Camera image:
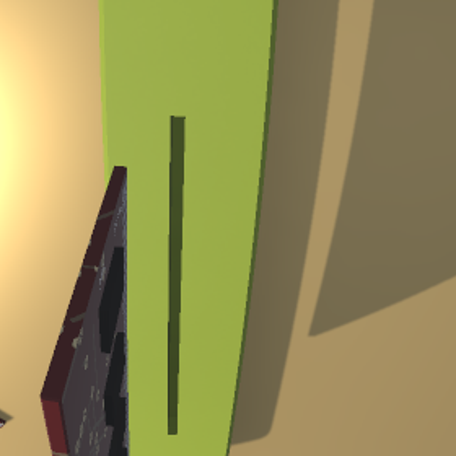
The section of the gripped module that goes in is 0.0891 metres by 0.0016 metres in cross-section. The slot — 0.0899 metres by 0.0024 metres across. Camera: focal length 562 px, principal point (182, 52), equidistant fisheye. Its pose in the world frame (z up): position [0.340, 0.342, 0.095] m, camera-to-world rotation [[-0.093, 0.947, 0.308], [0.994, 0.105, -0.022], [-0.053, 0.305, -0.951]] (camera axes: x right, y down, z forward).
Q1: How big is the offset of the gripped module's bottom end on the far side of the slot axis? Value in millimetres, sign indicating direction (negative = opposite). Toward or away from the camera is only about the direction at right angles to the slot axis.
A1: -3.5
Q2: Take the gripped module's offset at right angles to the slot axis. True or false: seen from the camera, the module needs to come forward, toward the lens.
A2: False
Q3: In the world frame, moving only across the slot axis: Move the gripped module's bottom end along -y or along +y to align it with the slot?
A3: +y
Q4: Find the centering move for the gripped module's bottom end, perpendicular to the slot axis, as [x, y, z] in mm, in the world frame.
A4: [3.7, 7.2, 0.0]
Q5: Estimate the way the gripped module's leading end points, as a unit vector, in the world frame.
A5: [0.00, 0.00, -1.00]
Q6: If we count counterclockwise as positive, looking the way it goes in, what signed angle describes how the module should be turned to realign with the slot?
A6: 2°
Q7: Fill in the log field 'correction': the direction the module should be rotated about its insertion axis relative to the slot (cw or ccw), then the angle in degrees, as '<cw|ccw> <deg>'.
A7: ccw 2
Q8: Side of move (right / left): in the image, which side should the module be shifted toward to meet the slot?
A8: Right
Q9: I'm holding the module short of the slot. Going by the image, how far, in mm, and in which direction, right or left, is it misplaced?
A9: 7.3 mm, left
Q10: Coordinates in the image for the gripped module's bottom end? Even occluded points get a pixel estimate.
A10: (123, 391)
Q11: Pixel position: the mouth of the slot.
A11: (174, 316)
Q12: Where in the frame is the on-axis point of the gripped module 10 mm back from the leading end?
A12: (115, 438)
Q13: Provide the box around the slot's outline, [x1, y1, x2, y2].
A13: [167, 123, 185, 432]
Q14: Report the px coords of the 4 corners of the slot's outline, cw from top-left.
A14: (170, 123), (185, 124), (177, 432), (167, 431)
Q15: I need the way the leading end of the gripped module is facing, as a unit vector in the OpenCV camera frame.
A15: [0.05, -0.30, 0.95]
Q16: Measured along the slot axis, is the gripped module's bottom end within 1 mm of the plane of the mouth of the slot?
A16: no
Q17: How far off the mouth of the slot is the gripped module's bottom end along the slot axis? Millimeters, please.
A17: 23.8 mm
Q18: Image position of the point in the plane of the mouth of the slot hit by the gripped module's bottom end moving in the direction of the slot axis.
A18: (139, 299)
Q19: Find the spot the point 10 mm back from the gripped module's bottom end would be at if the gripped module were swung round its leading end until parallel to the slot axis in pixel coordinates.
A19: (115, 438)
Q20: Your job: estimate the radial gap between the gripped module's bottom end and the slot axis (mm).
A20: 8.1 mm
